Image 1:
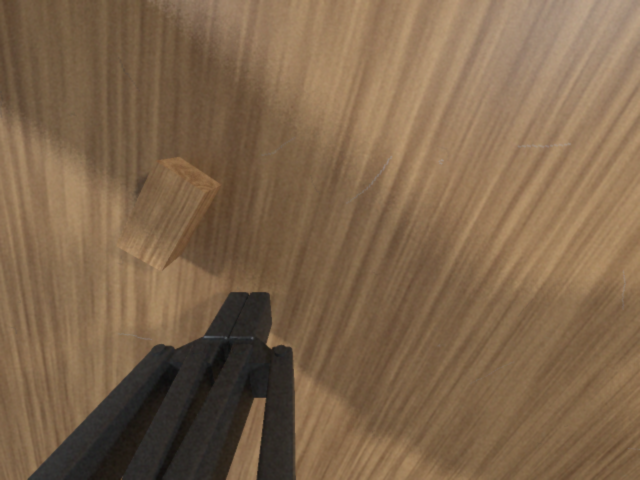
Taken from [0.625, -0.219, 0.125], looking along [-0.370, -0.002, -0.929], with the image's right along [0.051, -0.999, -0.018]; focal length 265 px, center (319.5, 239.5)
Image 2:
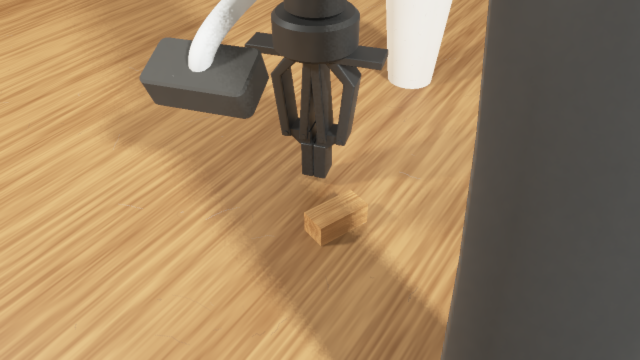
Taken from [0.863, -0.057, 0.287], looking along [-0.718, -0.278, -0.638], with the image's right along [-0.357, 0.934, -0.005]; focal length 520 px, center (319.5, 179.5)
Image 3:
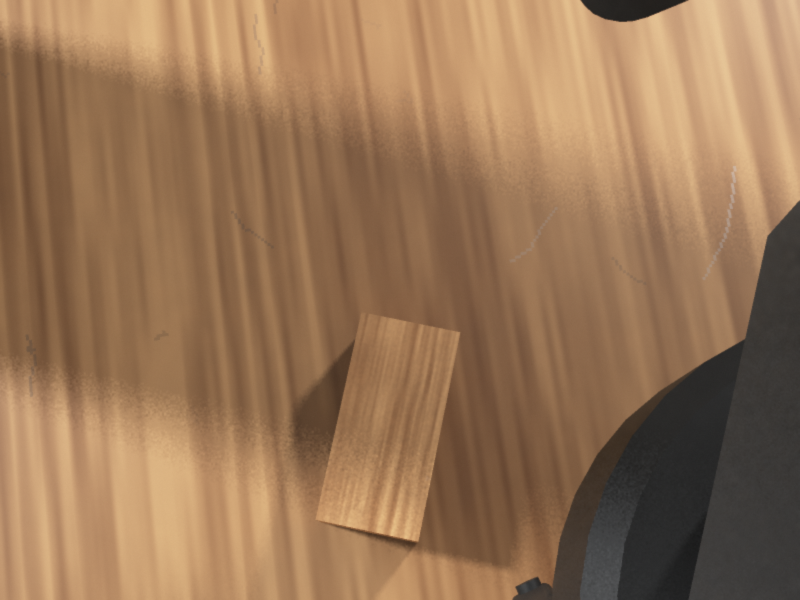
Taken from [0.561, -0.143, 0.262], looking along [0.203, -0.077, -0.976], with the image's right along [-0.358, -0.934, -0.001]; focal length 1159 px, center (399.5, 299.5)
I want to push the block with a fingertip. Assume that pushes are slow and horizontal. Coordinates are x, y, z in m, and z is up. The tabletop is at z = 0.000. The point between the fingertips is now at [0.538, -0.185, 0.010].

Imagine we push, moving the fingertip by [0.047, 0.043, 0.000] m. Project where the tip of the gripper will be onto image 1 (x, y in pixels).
[154, 217]

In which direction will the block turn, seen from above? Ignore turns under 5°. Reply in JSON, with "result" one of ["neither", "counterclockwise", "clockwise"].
{"result": "clockwise"}
